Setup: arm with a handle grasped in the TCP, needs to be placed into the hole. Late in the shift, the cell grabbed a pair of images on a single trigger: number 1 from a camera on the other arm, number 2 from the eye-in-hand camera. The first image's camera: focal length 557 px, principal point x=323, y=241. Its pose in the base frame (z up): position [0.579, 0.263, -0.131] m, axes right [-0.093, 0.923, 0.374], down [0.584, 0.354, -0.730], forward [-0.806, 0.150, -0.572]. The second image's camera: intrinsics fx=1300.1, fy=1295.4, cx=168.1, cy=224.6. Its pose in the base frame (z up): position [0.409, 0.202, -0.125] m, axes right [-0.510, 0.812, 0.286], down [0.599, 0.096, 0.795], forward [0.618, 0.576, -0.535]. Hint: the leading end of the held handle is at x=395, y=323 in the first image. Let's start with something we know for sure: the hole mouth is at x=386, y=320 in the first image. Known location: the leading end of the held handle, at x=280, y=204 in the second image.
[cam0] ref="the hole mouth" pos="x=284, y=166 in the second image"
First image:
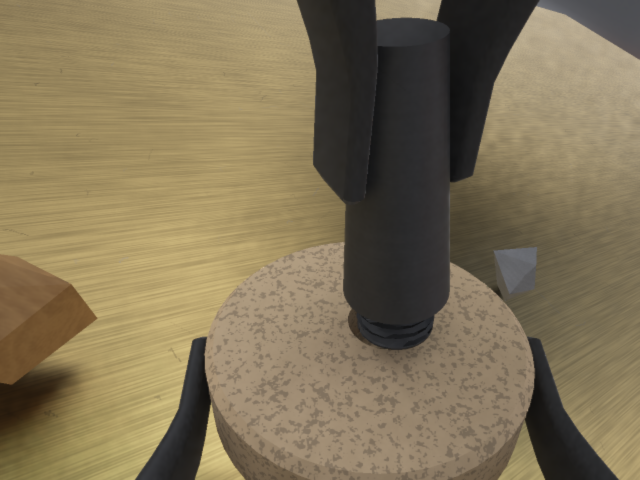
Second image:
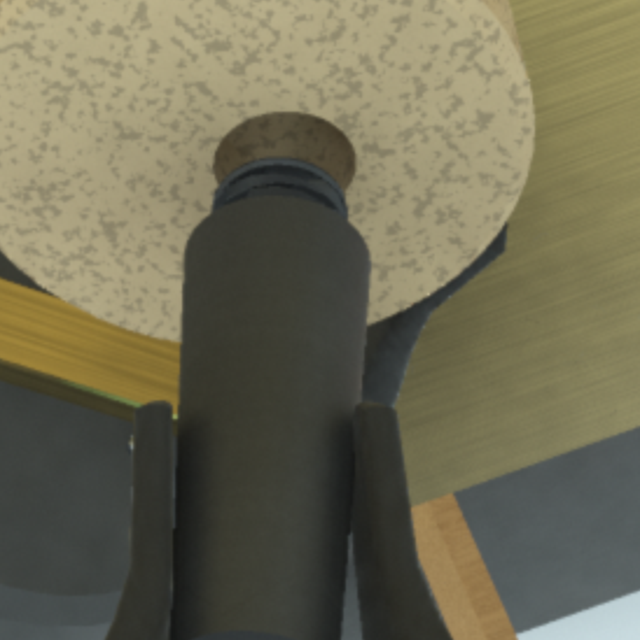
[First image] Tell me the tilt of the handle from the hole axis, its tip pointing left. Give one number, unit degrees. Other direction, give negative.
-3.7
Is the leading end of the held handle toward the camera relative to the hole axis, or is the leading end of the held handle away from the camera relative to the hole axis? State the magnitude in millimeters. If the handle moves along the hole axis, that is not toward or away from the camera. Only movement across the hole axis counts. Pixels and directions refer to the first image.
3.2 mm toward
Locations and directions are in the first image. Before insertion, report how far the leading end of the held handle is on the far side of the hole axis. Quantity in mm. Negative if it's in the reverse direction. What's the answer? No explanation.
-3.2
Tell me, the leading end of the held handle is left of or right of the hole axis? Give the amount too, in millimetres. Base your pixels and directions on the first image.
1.9 mm right
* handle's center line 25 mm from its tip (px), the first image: x=396, y=224
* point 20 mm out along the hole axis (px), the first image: x=393, y=246
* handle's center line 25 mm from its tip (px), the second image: x=270, y=367
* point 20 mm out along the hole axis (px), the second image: x=288, y=293
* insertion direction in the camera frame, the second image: [0.04, -0.71, 0.71]
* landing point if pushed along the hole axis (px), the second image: x=279, y=189
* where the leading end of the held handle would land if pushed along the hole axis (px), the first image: x=394, y=332
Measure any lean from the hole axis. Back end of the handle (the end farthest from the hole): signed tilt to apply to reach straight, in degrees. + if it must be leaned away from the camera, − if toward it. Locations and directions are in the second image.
2.0°
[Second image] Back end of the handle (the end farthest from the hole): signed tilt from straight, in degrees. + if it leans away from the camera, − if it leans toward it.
-2.0°
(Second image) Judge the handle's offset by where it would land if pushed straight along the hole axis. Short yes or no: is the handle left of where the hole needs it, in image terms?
Yes
